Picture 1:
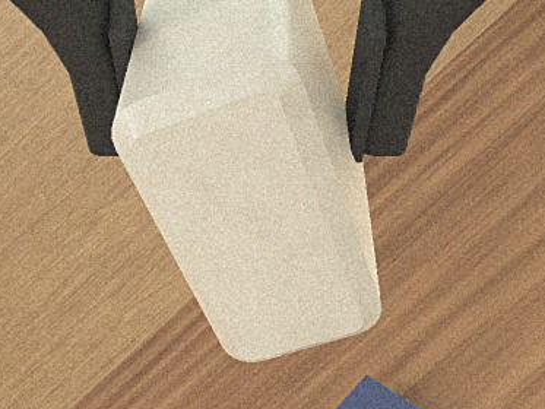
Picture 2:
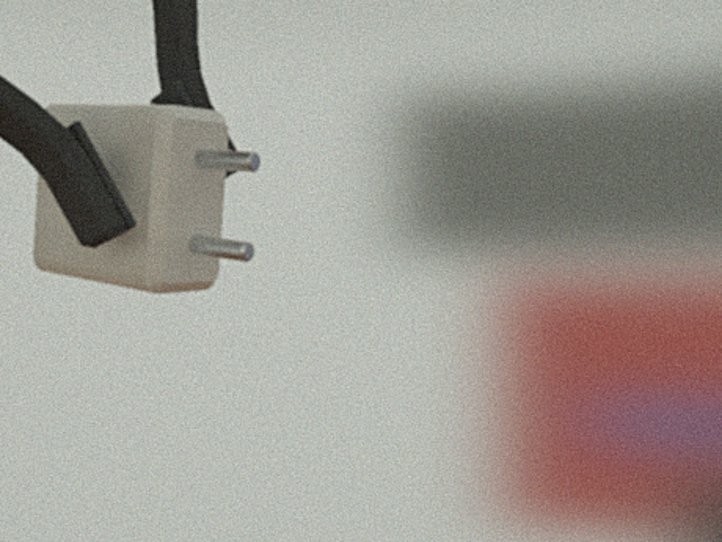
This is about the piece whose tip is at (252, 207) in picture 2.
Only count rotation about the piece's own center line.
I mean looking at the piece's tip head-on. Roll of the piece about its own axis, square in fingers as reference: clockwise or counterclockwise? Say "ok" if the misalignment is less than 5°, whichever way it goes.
Clockwise

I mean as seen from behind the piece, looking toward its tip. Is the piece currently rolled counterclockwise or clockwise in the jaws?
Counterclockwise
